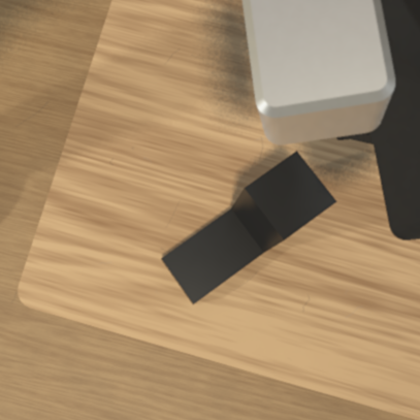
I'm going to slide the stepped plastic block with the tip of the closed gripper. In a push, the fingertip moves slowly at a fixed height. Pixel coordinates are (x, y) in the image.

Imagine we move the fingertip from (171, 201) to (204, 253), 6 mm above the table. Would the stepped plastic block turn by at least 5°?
Yes.
